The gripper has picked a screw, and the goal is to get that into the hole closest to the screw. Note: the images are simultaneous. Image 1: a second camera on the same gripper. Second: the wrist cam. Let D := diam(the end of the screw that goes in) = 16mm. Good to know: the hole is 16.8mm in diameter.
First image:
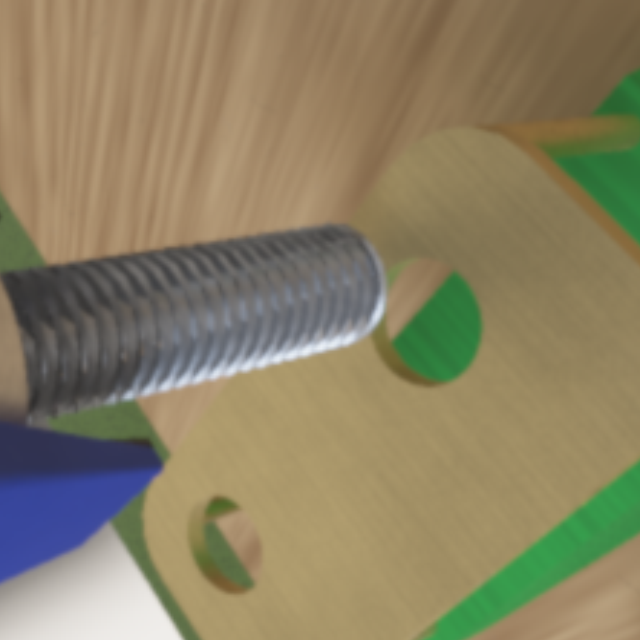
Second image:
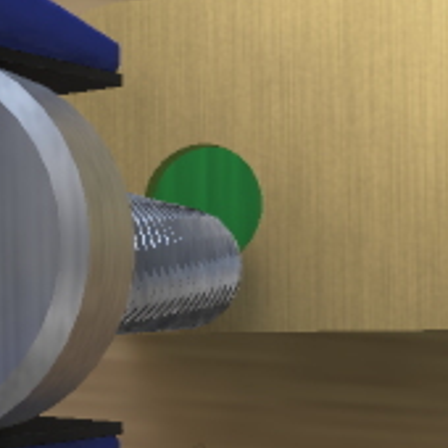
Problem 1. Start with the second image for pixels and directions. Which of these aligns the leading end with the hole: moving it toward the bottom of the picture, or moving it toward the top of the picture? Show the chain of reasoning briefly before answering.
Leading end at (185,268), hole at (201,205)
Gap along the axis ≈ 8.6 mm
Pushed straight in, it lands at (204,270)
Its miss has a component of 63.0 px toward the bottom of the picture
Scale that way ≈ 7.38 px/mm
Offset = 63.0 / 7.38 = 8.5 mm
Answer: Up
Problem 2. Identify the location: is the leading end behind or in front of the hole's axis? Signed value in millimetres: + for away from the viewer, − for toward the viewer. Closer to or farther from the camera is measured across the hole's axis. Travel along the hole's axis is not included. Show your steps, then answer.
The second image: leading end at (185,268), hole at (201,205)
The first image: leading end at (338,284), hole at (422,323)
Let g be the gap along the axis, d the offset away from the second image's camera, and s the offset downward in the second image
s ≈ 8.5 mm
In the second image it looks 0.1 mm out along the axis: 0.3 g + 0.95 d - 0.08 s = 0.1
In the first image it looks 8.7 mm out along the axis: 0.58 g - 0.77 d + 0.26 s = 8.7
Solving: g = 8.7 mm, d = -1.9 mm
Answer: -1.9
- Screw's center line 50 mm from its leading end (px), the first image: (24,345)
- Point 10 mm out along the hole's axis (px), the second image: (179,200)
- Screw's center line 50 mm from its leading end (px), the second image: (20,255)
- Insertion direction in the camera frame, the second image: [0.37, 0.00, 0.93]
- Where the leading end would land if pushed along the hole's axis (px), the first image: (380,276)
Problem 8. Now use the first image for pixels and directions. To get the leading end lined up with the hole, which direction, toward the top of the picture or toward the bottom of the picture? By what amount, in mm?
Down, 7.3 mm
